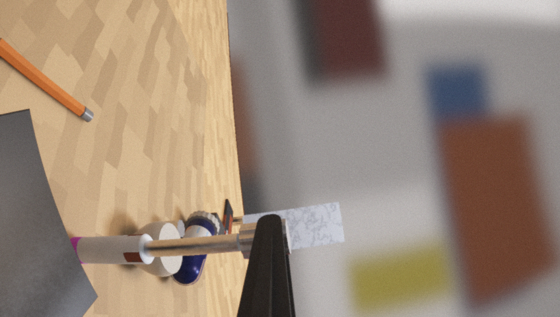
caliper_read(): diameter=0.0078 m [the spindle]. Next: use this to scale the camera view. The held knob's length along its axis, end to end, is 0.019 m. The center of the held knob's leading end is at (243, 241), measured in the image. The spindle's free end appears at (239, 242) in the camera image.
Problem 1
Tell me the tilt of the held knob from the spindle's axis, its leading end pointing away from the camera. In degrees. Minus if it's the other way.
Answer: 0

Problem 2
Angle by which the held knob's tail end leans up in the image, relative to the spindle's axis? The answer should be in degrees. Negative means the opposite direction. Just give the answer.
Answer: 0

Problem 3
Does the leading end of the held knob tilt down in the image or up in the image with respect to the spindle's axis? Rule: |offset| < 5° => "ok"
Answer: ok
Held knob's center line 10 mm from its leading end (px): (267, 239)
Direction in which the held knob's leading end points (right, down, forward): [-0.99, 0.15, 0.07]
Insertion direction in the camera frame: [-0.99, 0.15, 0.07]
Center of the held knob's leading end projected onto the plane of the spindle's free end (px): (239, 242)
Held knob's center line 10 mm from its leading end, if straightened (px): (267, 239)
